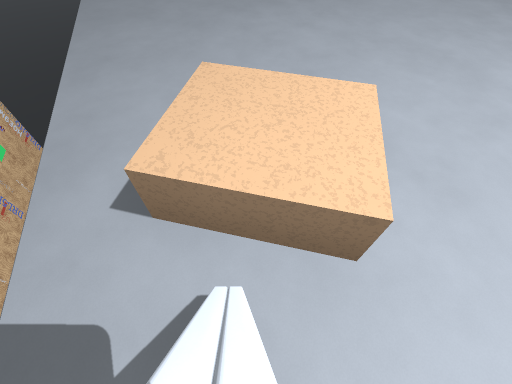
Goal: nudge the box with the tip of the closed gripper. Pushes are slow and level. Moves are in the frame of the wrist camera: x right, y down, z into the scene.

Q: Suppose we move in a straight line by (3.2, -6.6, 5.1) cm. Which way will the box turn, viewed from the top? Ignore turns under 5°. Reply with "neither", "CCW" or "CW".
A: CCW

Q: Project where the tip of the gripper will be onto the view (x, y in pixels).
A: (285, 166)
